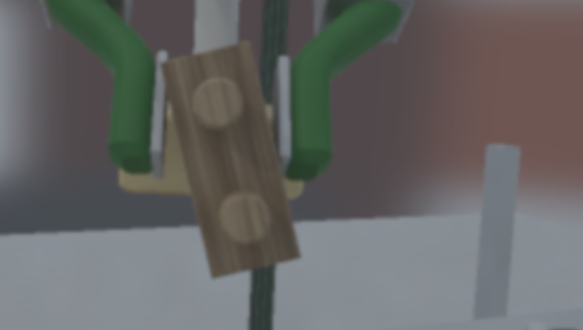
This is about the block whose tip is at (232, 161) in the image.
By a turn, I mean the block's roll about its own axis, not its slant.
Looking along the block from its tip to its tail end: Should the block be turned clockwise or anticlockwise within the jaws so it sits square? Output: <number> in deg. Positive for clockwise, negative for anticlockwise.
16

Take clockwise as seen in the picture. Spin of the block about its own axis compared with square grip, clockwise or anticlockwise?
anticlockwise

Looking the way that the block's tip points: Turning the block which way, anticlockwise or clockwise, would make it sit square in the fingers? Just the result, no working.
anticlockwise

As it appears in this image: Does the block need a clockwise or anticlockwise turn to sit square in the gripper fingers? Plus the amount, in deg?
clockwise, 16 degrees

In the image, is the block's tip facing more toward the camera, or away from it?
toward
